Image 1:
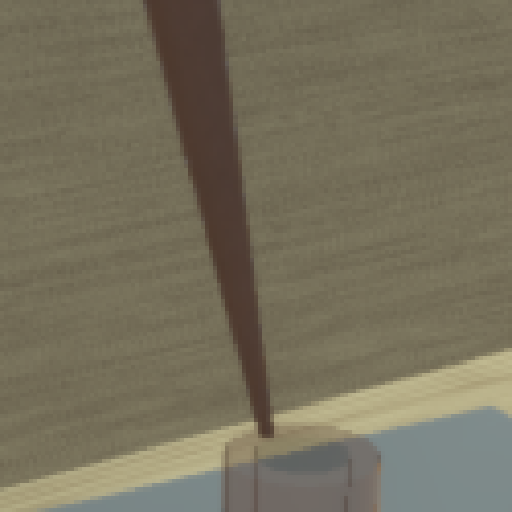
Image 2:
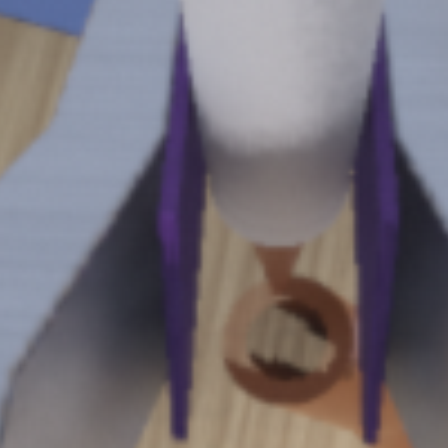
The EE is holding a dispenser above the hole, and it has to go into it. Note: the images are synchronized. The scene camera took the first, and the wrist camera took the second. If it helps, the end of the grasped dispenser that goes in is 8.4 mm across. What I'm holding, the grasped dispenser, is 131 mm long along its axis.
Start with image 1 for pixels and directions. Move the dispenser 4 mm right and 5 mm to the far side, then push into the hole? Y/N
No. Tilt the dispenser's rear end 12.4° right and 10.0° to the near side, pivoting on its leading end. Then make that move, and guide it straight in.

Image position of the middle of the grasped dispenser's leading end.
(267,436)

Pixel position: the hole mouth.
(302,454)

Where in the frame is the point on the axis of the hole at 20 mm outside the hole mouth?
(308,282)

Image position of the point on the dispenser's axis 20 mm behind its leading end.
(231,254)

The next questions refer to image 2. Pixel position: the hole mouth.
(286,340)

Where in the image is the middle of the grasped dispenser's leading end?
(277,288)

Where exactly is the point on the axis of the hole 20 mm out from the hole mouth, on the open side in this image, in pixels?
(238,315)

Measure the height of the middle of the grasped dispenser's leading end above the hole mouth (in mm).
4

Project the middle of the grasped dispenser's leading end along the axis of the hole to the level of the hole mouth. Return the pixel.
(286,294)

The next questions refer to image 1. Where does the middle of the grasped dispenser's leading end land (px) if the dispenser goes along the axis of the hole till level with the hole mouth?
(266,470)

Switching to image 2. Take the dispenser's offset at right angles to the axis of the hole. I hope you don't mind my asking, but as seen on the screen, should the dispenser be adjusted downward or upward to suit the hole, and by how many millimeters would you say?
Downward, 6 mm

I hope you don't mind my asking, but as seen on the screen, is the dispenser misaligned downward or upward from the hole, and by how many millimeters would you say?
Upward, 6 mm

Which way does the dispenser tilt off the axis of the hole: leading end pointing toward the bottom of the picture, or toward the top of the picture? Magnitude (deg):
0.5° down
